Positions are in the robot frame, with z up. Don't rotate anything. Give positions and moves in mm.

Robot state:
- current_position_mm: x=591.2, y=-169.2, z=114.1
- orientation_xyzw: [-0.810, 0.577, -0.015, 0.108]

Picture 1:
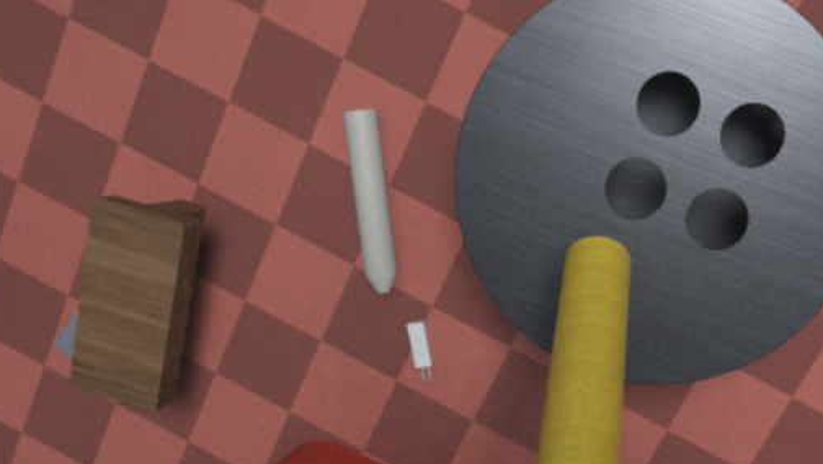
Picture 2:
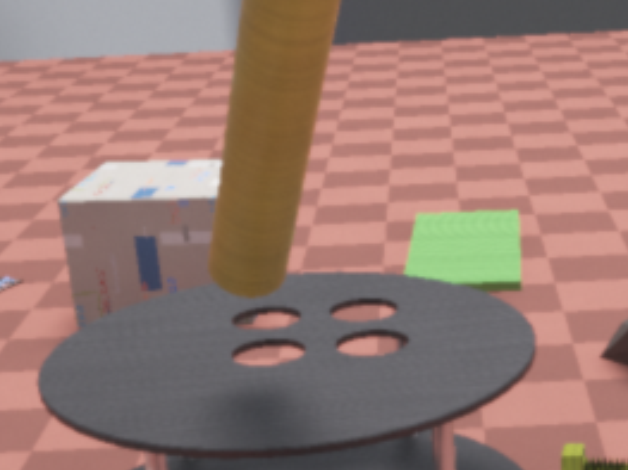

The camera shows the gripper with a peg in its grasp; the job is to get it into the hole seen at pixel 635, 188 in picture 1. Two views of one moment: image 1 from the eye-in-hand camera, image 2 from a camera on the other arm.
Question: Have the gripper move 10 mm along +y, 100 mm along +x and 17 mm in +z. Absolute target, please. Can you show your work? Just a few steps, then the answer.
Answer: Now at x=591.2, y=-169.2, z=114.1
Move by x=100.0, y=10.0, z=17.0
x: 591.2 + 100.0 = 691.2
y: -169.2 + 10.0 = -159.2
z: 114.1 + 17.0 = 131.1
Answer: x=691.2, y=-159.2, z=131.1
